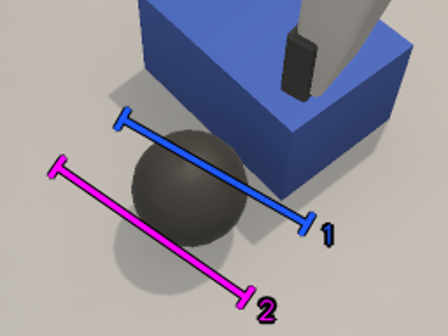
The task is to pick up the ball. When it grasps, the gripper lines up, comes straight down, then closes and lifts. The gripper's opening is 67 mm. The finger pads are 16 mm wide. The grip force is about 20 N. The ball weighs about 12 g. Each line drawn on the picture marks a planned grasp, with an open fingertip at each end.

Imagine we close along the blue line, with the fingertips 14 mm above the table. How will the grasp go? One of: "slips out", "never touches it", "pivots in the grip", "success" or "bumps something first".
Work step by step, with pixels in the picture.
Open fingertips: (122, 118) and (307, 224)
Way in: clear.
The fingers overlap it by 19 mm from their tips.
Width at the pads: 33 mm
Once gripped, the pads press on it about 10° from head-on.
Weight: about 12 g
Center of mass: (189, 188), 10 mm horizontally from the middle of where it's gripped
The pads can hold that.
Answer: success
